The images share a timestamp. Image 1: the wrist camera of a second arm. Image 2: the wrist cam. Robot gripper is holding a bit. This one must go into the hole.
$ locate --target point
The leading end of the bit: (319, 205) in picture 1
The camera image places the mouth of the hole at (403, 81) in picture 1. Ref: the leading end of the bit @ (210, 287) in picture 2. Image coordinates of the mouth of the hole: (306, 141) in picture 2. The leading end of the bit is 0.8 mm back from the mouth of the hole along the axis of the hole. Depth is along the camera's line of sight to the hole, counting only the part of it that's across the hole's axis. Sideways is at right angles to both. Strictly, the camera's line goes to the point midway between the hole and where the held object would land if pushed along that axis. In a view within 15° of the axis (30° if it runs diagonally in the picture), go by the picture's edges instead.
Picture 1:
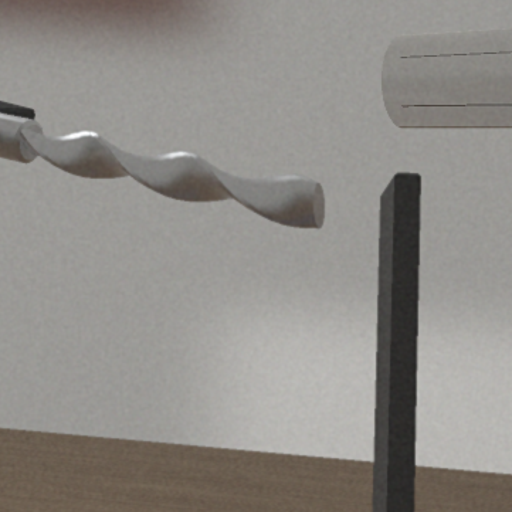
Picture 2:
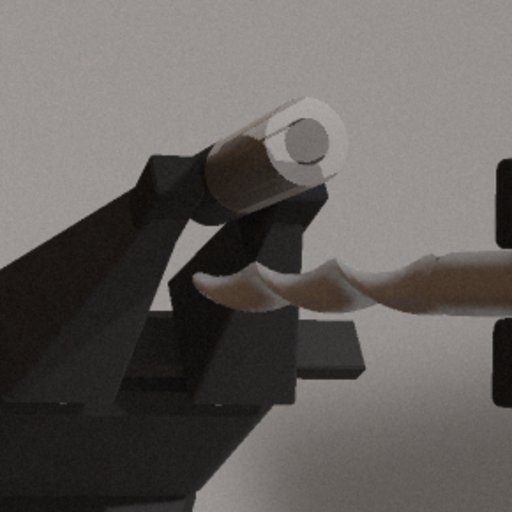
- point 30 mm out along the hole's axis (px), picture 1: (236, 86)
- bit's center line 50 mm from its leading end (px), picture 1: (30, 142)
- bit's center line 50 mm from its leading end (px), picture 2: (451, 284)
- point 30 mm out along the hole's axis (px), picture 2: (415, 88)
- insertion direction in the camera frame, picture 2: [-0.19, 0.04, 0.98]
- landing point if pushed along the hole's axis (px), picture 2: (208, 288)
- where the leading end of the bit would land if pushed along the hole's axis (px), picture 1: (324, 206)
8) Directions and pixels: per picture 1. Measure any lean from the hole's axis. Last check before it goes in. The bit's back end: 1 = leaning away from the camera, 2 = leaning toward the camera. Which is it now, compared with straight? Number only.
2
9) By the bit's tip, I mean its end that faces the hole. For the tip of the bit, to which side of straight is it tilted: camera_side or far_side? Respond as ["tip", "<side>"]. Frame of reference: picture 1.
["tip", "far_side"]
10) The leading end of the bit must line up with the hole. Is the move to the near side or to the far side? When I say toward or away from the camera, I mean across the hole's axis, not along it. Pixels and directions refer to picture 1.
far side
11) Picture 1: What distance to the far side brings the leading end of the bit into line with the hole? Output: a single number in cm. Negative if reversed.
2.2
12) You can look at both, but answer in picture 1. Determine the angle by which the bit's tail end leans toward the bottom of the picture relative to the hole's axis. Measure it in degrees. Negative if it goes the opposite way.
-9
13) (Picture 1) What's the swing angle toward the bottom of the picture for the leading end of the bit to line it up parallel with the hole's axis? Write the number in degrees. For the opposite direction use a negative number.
-9
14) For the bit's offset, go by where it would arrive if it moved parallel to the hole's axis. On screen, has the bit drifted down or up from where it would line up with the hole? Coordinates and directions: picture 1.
Down
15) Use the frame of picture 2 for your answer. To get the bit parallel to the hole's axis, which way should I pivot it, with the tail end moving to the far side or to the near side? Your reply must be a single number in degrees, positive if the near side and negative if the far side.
6
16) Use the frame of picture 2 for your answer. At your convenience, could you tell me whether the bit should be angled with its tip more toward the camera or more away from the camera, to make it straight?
Away
